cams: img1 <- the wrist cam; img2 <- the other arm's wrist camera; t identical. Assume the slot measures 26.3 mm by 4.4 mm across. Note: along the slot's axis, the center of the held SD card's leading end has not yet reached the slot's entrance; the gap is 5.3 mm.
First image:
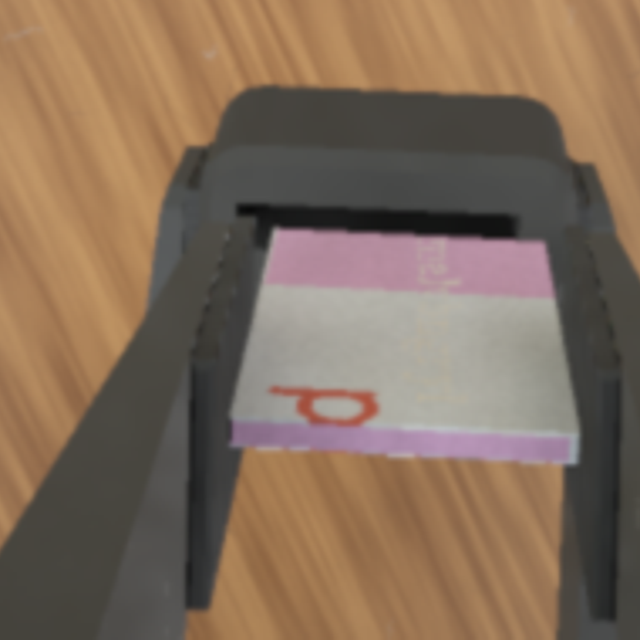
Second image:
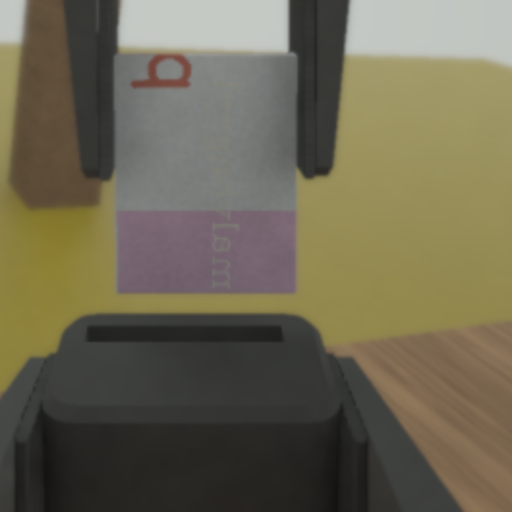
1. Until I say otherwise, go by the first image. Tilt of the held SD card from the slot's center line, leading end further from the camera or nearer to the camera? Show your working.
Leading end at [408, 246]
30 mm back along its center line: [404, 426]
If it were straight, that would be at [405, 455]
The difference has a component of 28.7 px nearer to the camera
At about 13.75 px/mm, that's 28.7 / 13.75 = 2.1 mm
Its back end leans asin(2.1 / 30) = 4° that way, so its leading end points further from the camera
=> further
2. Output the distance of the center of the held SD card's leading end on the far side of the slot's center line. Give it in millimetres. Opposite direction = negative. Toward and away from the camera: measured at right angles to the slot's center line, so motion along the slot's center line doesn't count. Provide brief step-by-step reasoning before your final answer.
The first image: leading end at [408, 246], slot at [377, 231]
The second image: leading end at [206, 291], slot at [184, 333]
Let g be the gap along the axis, d the offset away from the first image's camera, and s the offset to the right in the first image
s ≈ 2.9 mm
In the first image it looks 1.1 mm out along the axis: 0.44 g + 0.9 d - 0.02 s = 1.1
In the second image it looks 5.3 mm out along the axis: 0.89 g - 0.47 d = 5.3
Solving: g = 5.3 mm, d = -1.3 mm
=> -1.3
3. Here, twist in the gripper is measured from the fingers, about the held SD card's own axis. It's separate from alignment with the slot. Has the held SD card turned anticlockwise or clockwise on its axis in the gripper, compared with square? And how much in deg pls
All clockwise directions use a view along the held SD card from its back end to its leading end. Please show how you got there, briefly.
Across its leading end, its midline runs from [274, 240] to [543, 253]
Square in the fingers, that would run from [274, 243] to [543, 250]
So it's rolled about 1° clockwise
=> clockwise, 1°
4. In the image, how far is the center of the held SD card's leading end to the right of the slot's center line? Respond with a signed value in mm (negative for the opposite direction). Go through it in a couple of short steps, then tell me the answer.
Leading end at [408, 246], slot at [377, 231]
Gap along the axis ≈ 5.3 mm
Pushed straight in, it lands at [409, 218]
Its miss has a component of 31.5 px to the right
Scale that way ≈ 10.82 px/mm
Offset = 31.5 / 10.82 = 2.9 mm
=> 2.9
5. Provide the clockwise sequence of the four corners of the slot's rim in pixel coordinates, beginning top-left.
[236, 202], [520, 214], [518, 260], [234, 248]
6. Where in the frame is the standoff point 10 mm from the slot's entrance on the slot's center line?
[373, 286]
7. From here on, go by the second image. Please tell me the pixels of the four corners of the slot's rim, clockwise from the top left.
[87, 325], [281, 325], [284, 342], [83, 342]
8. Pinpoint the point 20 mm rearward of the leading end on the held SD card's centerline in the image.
[205, 143]
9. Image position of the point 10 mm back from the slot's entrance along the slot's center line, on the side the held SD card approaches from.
[184, 262]
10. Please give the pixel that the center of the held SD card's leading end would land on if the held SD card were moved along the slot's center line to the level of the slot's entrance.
[206, 329]
